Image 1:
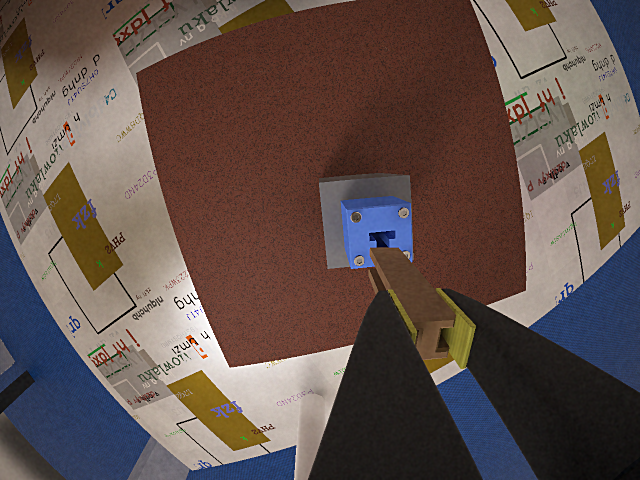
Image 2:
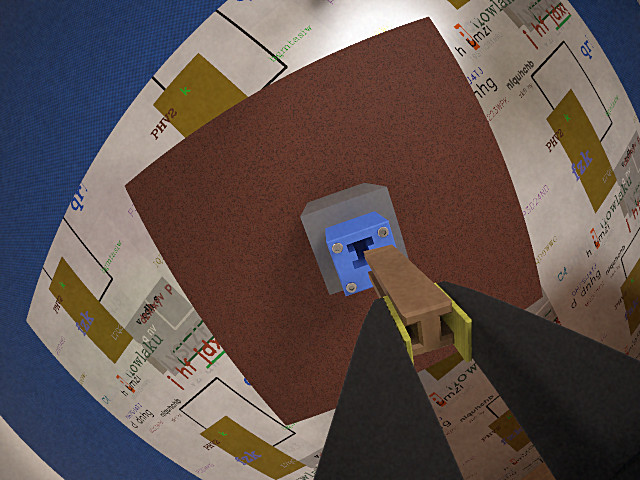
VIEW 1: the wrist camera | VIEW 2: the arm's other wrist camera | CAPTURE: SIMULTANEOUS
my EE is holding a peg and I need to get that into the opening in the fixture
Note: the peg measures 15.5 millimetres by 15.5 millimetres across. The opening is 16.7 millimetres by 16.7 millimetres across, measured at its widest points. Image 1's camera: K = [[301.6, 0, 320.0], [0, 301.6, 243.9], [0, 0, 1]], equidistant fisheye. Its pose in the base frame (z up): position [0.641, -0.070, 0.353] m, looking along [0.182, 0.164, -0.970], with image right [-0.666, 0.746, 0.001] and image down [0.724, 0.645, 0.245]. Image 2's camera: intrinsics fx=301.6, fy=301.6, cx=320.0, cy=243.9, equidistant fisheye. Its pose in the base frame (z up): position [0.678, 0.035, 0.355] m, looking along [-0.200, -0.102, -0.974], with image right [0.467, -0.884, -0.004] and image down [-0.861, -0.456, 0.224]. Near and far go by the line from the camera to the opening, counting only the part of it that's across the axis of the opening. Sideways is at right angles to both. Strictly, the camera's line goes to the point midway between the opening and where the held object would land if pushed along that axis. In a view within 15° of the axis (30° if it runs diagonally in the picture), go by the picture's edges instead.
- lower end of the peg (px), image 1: (383, 261)
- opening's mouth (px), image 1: (382, 244)
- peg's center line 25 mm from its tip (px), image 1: (393, 278)
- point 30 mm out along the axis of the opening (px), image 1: (394, 258)
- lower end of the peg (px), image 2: (380, 261)
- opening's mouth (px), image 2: (363, 252)
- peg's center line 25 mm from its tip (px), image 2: (391, 276)
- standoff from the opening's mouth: 29.4 mm
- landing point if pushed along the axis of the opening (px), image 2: (371, 248)
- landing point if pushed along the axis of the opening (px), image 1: (373, 247)
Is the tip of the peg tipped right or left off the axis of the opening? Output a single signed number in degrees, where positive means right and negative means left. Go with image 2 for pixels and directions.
-1
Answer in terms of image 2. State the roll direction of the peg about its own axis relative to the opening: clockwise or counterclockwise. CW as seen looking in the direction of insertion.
clockwise
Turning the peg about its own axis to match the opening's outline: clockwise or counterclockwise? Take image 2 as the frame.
counterclockwise
